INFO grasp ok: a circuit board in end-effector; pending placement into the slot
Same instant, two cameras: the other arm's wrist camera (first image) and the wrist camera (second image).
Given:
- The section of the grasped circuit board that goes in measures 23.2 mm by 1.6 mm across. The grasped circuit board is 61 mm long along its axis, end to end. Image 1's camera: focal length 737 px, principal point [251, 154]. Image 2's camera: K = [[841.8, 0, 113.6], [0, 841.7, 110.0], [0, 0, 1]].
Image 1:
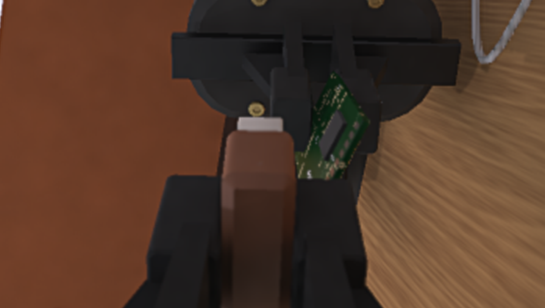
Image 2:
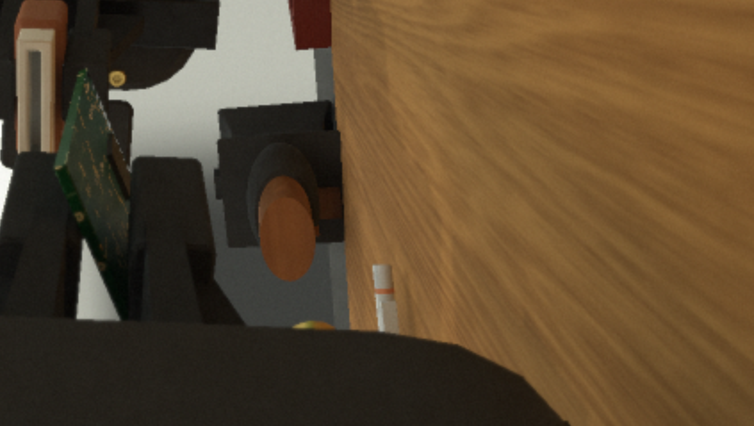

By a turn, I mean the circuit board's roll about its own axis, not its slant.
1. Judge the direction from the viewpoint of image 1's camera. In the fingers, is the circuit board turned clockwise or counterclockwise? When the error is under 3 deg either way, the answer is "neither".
clockwise
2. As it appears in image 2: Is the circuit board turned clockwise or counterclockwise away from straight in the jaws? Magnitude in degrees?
24 deg counterclockwise
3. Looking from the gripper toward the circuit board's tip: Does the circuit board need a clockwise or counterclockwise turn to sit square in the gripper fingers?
clockwise
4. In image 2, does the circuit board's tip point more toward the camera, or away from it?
away
